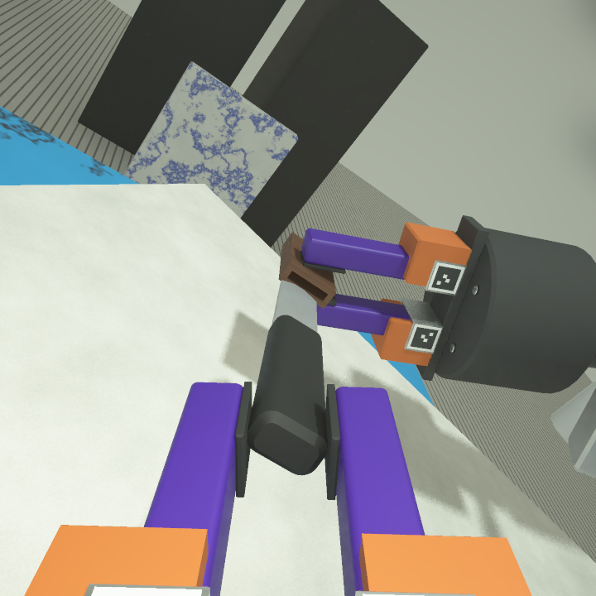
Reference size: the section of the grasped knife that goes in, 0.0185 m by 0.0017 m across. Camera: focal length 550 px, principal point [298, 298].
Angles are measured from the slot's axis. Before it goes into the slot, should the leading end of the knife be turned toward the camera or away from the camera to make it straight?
toward

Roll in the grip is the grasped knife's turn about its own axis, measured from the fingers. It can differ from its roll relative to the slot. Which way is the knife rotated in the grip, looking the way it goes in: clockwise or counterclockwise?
clockwise

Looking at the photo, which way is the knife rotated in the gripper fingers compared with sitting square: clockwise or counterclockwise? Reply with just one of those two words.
clockwise

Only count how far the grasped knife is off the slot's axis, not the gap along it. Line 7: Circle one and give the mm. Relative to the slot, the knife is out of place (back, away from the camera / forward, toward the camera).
Forward, toward the camera, 3.8 mm

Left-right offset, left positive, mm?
4.2 mm

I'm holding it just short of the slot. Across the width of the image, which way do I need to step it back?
To the right.

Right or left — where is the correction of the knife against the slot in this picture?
Right
